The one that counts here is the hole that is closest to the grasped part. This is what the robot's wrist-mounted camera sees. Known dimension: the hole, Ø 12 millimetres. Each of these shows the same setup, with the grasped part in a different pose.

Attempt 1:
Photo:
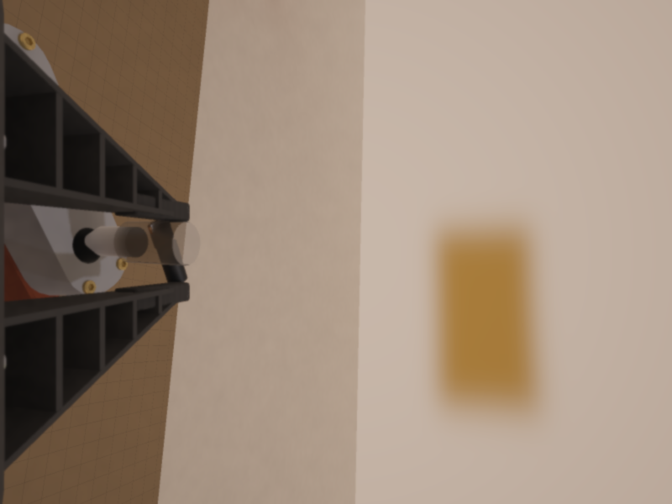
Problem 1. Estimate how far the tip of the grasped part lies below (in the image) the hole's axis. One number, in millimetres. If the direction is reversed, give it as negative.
-2
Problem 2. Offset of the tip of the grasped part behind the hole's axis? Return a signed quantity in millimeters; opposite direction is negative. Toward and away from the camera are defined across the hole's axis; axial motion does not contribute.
1
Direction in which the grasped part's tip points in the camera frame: [-0.96, -0.03, 0.29]
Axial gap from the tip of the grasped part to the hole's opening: 0 mm

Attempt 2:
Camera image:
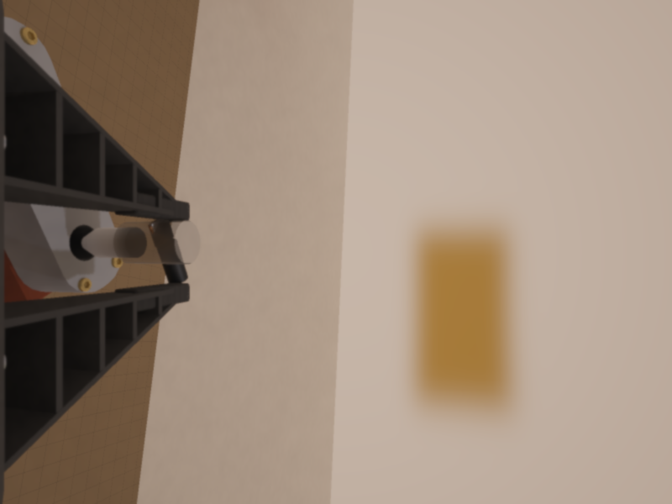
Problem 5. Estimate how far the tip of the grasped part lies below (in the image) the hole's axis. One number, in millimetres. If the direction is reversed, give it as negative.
0
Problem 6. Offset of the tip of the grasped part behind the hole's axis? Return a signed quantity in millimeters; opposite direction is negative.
0
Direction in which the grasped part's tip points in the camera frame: [-0.97, 0.00, 0.25]
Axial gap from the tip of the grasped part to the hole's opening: 1 mm

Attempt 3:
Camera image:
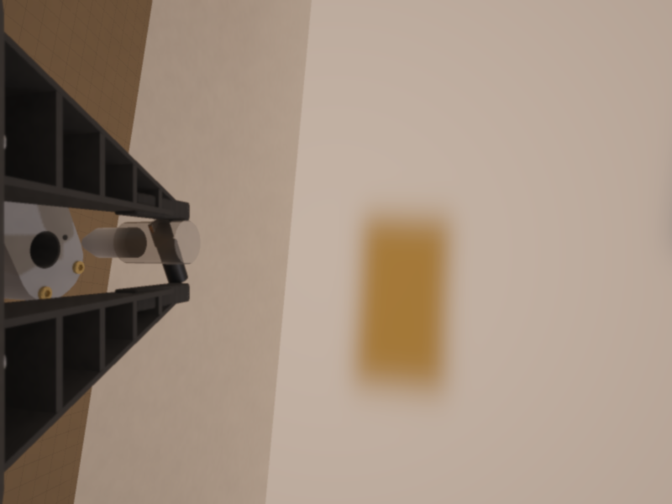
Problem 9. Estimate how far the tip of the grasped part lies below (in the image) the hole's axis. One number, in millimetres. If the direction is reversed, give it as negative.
-3
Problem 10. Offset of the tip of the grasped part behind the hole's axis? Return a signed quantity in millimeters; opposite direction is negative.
8
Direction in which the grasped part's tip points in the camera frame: [-0.97, 0.00, 0.25]
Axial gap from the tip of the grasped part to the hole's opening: 9 mm
